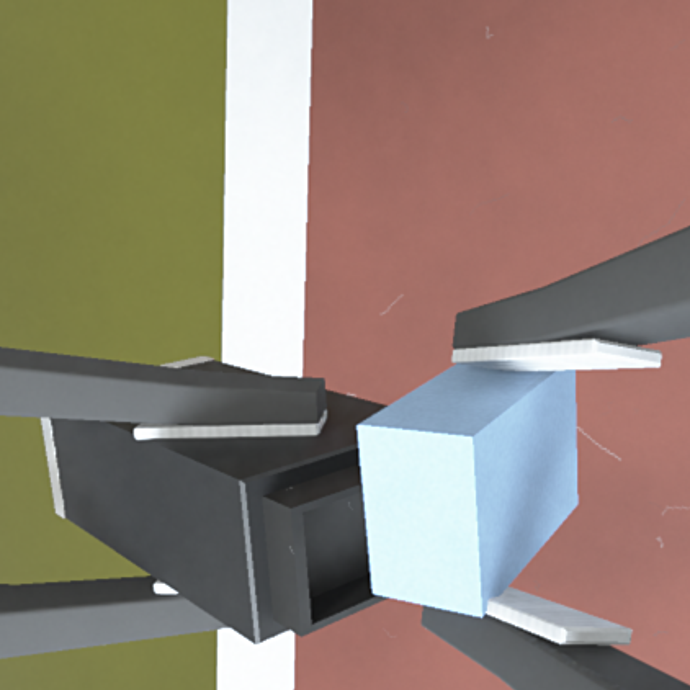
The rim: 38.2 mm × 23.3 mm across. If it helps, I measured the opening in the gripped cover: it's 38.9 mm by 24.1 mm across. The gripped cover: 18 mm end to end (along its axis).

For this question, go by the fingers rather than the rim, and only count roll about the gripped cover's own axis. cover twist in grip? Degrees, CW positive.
-22°
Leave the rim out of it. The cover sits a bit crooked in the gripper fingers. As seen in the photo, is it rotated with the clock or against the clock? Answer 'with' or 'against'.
against
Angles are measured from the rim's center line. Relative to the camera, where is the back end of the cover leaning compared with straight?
Away from the camera
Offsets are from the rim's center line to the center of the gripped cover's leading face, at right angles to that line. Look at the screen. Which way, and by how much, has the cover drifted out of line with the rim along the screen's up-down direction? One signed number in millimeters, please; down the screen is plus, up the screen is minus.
-15.1 mm
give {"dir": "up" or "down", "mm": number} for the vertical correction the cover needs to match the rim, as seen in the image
{"dir": "down", "mm": 15.1}
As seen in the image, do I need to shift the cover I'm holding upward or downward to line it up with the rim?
downward
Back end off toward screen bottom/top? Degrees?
Toward screen top, 11°
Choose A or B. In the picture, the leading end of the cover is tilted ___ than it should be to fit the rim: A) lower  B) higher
A
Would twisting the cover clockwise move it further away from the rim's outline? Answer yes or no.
No
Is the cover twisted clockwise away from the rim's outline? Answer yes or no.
No
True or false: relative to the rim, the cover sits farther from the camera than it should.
False
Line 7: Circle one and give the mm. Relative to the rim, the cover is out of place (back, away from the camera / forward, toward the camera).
Forward, toward the camera, 5.4 mm
